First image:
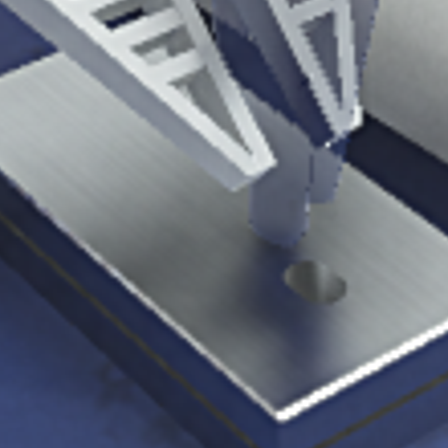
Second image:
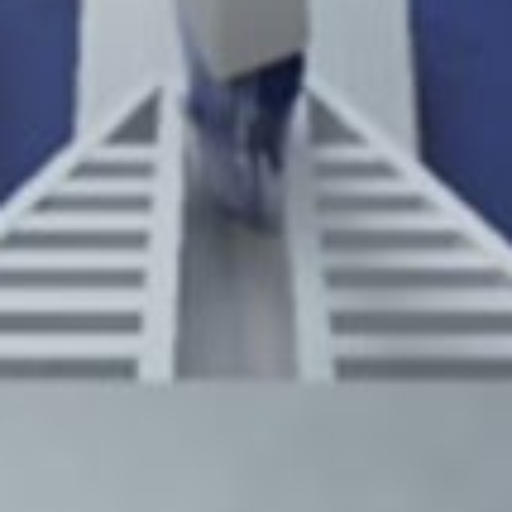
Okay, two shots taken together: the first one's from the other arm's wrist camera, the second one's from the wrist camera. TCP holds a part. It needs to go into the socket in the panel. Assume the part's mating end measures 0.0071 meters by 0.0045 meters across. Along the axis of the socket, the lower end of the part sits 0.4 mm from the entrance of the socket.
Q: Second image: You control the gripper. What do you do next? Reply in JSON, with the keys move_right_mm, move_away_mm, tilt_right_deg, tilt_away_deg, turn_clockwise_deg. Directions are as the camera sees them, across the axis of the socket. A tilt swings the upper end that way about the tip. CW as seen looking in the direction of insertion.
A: {"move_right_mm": 1.5, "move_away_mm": 9.4, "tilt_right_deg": 0, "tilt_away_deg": -6, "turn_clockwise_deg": 23}

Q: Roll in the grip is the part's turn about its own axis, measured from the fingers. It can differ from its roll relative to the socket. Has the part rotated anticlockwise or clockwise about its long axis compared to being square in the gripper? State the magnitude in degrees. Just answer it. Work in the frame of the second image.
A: anticlockwise, 23°
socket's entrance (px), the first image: (315, 282)
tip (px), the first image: (276, 232)
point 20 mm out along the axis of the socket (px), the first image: (315, 131)
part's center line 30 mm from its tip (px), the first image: (289, 12)
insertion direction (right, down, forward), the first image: [0.01, 0.70, 0.72]
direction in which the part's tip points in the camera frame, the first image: [-0.05, 0.64, 0.77]
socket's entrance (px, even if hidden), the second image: (248, 91)
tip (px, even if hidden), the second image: (230, 184)
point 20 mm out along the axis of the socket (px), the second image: (251, 15)
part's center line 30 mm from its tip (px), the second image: (232, 41)
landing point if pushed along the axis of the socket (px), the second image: (230, 185)
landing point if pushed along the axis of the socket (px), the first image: (276, 235)

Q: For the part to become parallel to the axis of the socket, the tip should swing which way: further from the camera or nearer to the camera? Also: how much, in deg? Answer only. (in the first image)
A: nearer, 5°

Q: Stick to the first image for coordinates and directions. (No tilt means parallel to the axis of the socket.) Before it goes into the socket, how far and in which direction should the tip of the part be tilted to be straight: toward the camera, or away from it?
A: 5° toward the camera

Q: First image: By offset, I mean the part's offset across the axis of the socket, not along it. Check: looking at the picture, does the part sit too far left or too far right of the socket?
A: Too far left

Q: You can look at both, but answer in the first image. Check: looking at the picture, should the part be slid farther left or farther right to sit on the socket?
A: Farther right
